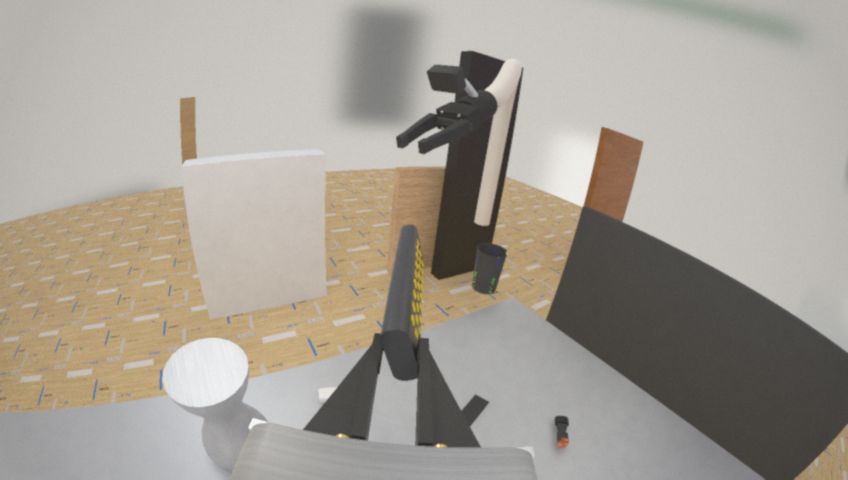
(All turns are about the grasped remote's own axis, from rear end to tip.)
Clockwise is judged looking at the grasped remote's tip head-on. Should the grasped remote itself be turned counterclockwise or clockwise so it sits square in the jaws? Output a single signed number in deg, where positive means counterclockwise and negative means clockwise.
16.5
